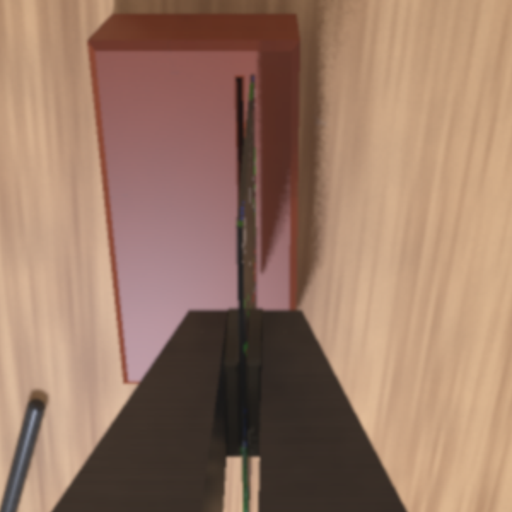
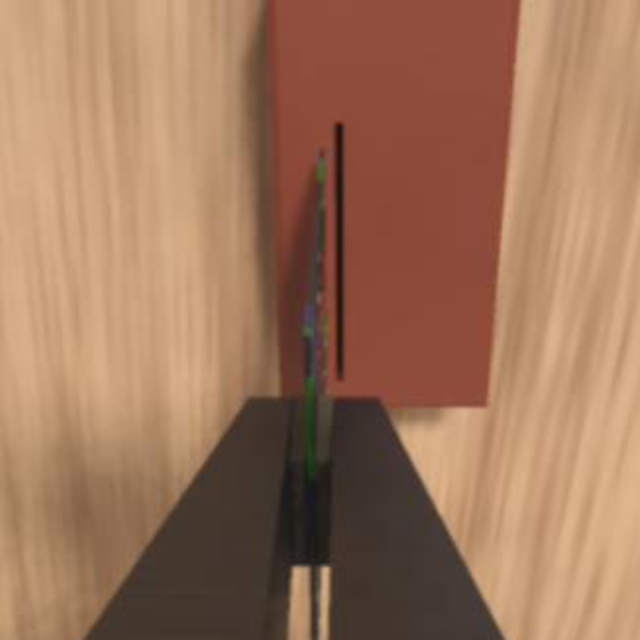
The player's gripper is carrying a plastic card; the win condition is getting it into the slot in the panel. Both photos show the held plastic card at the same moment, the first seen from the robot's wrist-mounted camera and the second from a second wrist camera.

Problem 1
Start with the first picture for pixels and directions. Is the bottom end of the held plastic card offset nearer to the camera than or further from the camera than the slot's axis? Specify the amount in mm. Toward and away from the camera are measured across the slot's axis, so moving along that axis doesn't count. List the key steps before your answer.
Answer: The first picture: tip at [254, 196], slot at [241, 196]
The second picture: tip at [323, 286], slot at [339, 262]
Let g be the gap along the axis, d the offset away from the first picture's camera, and s the offset to the right in the first picture
s ≈ 2.9 mm
In the first picture it looks -0.3 mm out along the axis: 0.34 g + 0.94 d - 0.02 s = -0.3
In the second picture it looks 4.8 mm out along the axis: 0.33 g - 0.94 d - 0.06 s = 4.8
Solving: g = 7.1 mm, d = -2.8 mm
So: 2.8 mm nearer

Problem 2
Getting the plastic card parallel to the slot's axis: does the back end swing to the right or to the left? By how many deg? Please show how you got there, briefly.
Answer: Tip at [254, 196]
50 mm back along its center line: [248, 293]
If it were straight, that would be at [248, 293]
The difference has a component of 0.0 px to the left
At about 5.58 px/mm, that's 0.0 / 5.58 = 0.0 mm
Its back end leans asin(0.0 / 50) = 0° that way
So: 0°

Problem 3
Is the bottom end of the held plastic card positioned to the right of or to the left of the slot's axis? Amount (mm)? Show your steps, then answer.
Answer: Tip at [254, 196], slot at [241, 196]
Gap along the axis ≈ 7.1 mm
Pushed straight in, it lands at [254, 185]
Its miss has a component of 12.1 px to the right
Scale that way ≈ 4.25 px/mm
Offset = 12.1 / 4.25 = 2.8 mm
So: 2.8 mm right

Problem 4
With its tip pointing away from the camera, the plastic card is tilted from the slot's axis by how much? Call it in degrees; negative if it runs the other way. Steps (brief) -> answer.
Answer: Tip at [254, 196]
50 mm back along its center line: [248, 293]
If it were straight, that would be at [248, 293]
The difference has a component of 0.0 px nearer to the camera
At about 5.03 px/mm, that's 0.0 / 5.03 = 0.0 mm
Its back end leans asin(0.0 / 50) = 0° that way
So: 0
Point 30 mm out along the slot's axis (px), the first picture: [237, 246]
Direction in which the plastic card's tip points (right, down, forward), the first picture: [0.00, -0.52, 0.85]
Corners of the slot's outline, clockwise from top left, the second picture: [334, 127], [343, 127], [343, 379], [336, 379]
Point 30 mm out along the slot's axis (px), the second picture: [338, 319]
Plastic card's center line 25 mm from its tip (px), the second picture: [321, 337]
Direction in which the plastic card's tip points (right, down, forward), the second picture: [0.00, -0.52, 0.85]
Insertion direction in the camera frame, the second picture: [0.00, -0.52, 0.85]
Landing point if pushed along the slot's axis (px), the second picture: [324, 274]
